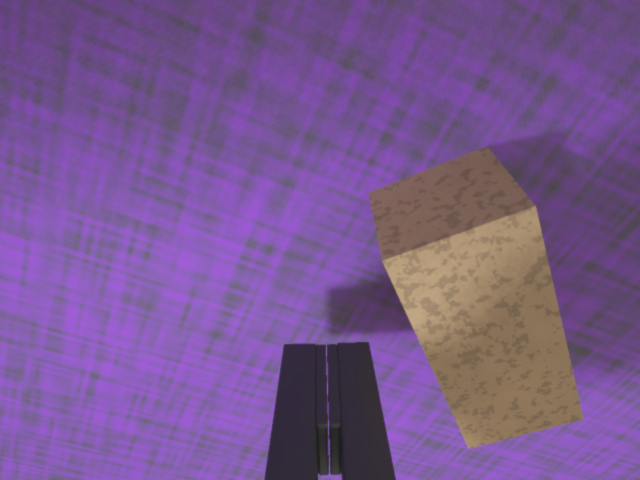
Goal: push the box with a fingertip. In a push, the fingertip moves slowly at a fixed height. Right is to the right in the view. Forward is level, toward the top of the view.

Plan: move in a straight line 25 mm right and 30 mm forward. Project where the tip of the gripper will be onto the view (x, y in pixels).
(448, 266)

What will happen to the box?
It slides, and turns clockwise by about 35° (seen from above).

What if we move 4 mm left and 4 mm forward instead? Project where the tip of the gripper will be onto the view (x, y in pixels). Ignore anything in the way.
(308, 356)

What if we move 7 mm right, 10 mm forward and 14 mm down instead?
(353, 297)

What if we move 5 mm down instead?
(326, 352)

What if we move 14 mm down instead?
(325, 327)

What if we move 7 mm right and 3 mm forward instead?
(355, 361)

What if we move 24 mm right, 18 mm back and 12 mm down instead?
(409, 380)

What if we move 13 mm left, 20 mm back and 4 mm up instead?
(276, 434)
